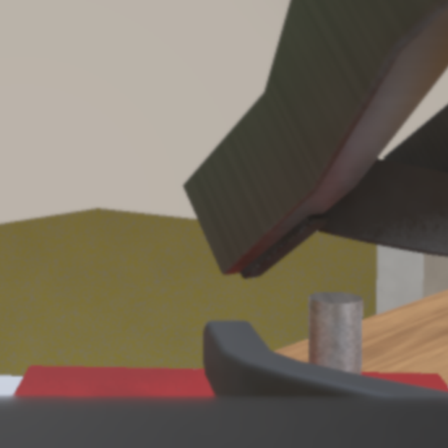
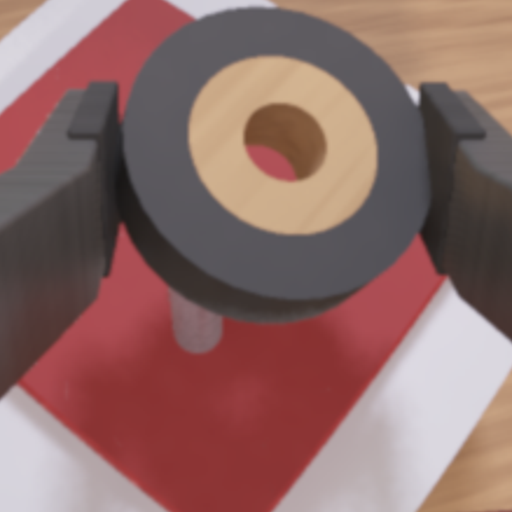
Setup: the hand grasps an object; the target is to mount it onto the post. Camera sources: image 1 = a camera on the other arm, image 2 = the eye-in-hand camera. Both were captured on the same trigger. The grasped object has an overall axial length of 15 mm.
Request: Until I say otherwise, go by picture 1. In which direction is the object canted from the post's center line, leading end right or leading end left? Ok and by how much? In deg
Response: left, 13°
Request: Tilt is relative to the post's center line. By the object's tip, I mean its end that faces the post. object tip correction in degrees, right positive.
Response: 13
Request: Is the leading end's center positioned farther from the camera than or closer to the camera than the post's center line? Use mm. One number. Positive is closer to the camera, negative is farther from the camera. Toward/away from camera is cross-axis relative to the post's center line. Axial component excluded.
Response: -13.7
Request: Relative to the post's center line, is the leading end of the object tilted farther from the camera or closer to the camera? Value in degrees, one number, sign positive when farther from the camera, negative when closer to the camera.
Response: -5
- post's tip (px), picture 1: (335, 297)
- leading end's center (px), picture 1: (338, 227)
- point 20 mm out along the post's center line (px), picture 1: (336, 190)
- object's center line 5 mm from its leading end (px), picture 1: (344, 203)
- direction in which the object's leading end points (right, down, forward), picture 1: [-0.20, 0.97, 0.12]
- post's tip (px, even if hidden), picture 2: (194, 263)
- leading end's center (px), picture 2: (259, 181)
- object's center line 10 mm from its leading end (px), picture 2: (276, 155)
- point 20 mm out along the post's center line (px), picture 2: (192, 206)
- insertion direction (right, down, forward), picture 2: [0.00, 0.51, 0.86]
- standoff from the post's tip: 11.0 mm
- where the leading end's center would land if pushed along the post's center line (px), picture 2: (255, 213)
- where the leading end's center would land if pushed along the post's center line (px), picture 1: (337, 282)
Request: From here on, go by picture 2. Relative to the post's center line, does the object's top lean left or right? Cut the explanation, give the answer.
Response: right
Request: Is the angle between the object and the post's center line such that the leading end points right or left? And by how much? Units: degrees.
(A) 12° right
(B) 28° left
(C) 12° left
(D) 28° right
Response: C
